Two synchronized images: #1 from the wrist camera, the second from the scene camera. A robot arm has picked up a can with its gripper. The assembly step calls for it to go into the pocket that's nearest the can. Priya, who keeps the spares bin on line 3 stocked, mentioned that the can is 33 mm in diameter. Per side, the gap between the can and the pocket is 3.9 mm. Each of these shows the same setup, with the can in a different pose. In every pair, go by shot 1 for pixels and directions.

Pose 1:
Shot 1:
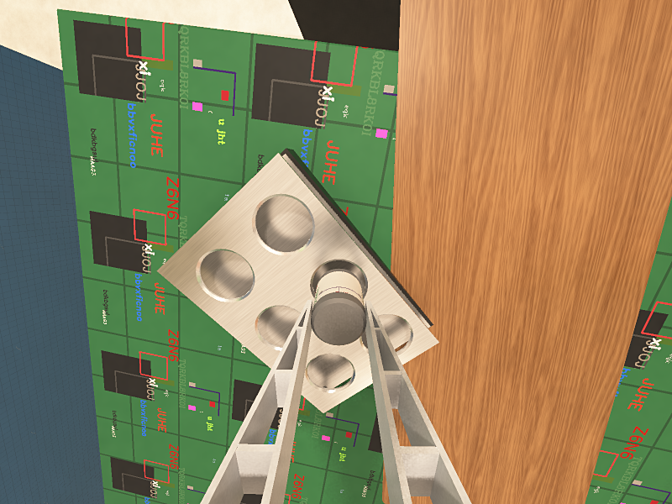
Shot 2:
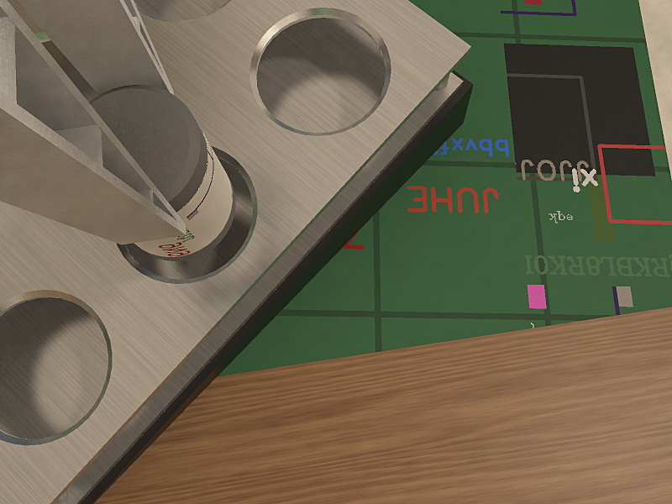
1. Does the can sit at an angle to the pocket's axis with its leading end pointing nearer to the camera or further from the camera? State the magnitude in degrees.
0°
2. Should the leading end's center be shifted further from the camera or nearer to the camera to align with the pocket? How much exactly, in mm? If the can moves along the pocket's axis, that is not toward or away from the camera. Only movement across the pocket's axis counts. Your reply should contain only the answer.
0.0 mm
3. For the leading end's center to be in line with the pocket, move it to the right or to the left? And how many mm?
0.0 mm
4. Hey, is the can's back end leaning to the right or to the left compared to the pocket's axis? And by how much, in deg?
0°
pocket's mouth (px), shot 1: [339, 286]
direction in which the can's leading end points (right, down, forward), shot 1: [0.01, -0.36, 0.93]

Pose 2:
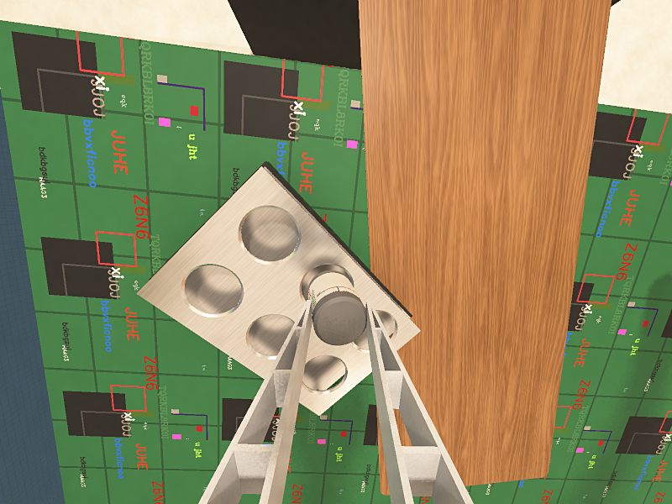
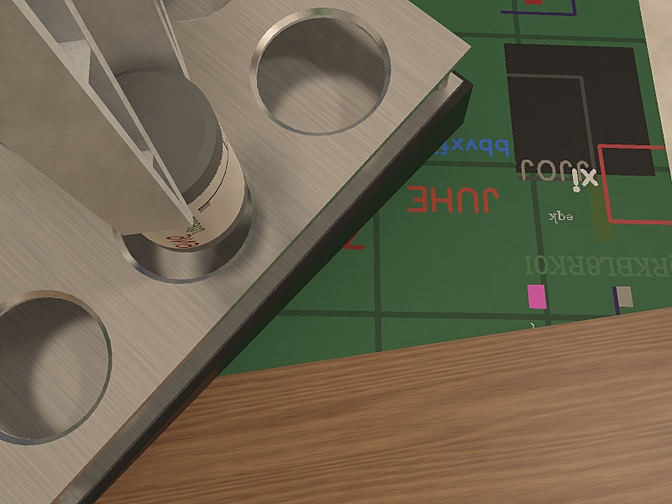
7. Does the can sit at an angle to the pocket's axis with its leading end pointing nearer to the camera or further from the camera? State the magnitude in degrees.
0°
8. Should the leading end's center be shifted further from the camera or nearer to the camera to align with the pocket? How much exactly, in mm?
further, 4.8 mm
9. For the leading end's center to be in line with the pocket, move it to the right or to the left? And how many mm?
left, 1.4 mm
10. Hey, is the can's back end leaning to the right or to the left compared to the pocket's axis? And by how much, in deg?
right, 2°
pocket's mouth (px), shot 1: [327, 288]
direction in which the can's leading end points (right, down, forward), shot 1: [-0.19, -0.31, 0.93]

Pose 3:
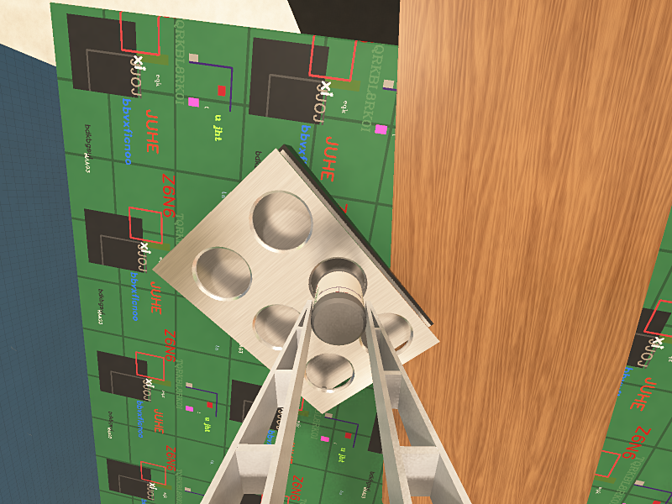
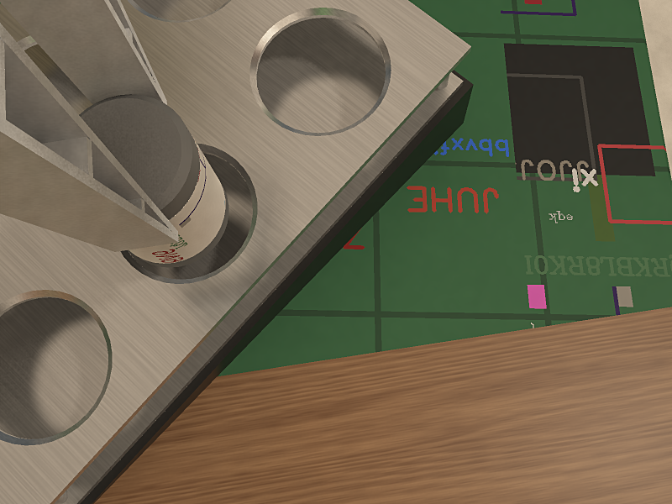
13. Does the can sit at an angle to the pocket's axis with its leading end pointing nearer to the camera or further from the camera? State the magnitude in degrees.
0°
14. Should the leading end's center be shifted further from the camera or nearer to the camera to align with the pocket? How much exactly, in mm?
nearer, 2.7 mm
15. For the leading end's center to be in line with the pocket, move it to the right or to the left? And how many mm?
left, 0.8 mm
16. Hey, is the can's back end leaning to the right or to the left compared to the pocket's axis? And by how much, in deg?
0°
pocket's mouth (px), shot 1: [337, 284]
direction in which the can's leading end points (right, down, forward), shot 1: [0.01, -0.36, 0.93]

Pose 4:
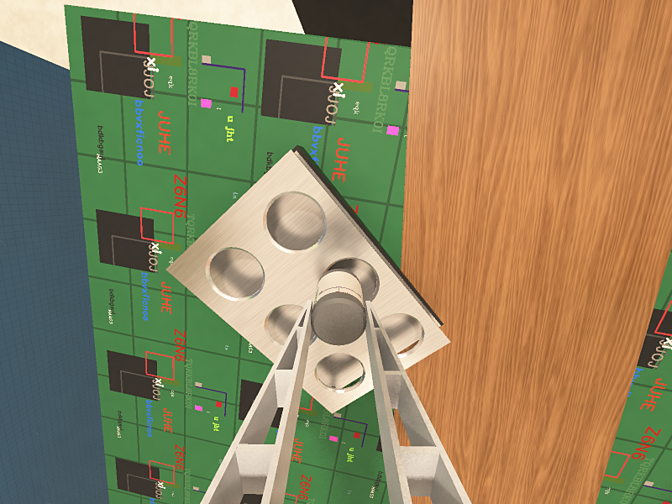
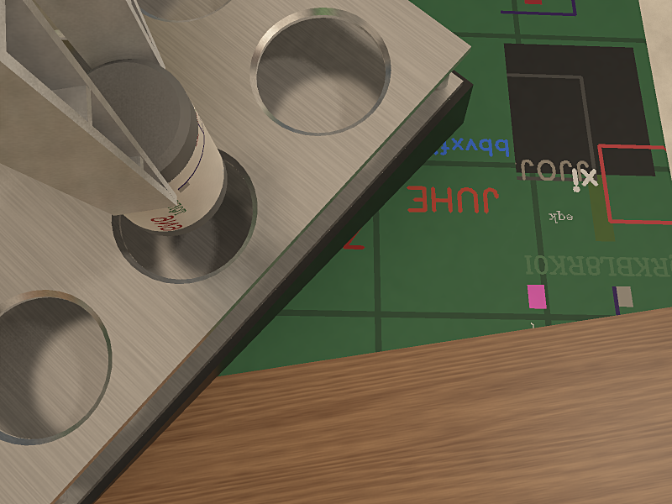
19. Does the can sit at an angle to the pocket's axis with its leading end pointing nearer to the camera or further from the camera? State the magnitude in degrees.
0°
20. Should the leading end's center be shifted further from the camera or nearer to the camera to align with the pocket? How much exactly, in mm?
nearer, 1.6 mm
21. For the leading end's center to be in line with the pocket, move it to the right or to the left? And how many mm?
right, 8.5 mm
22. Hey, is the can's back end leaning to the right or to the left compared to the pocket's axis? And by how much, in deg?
0°
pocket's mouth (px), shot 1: [350, 284]
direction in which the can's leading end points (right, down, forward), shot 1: [0.01, -0.36, 0.93]
